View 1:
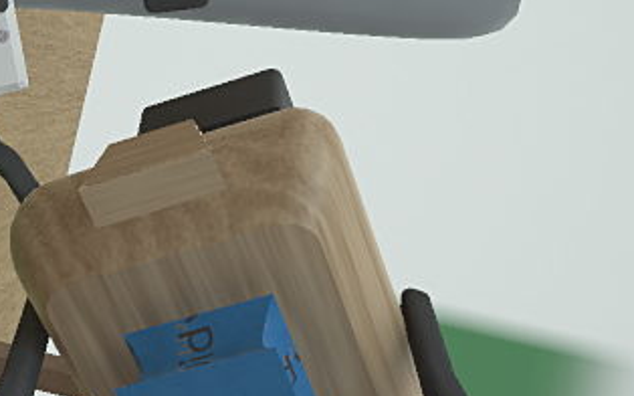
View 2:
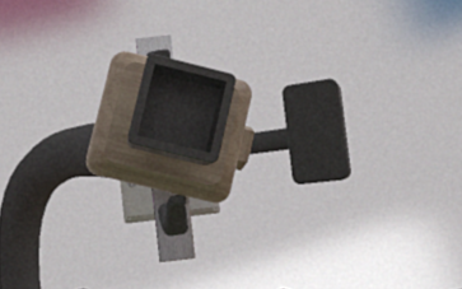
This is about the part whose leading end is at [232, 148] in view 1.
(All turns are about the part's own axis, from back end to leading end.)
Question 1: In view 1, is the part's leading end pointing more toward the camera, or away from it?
away
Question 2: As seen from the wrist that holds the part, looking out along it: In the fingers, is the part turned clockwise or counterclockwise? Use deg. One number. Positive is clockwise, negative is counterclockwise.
-19
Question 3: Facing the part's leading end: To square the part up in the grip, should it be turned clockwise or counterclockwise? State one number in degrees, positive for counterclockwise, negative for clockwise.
19
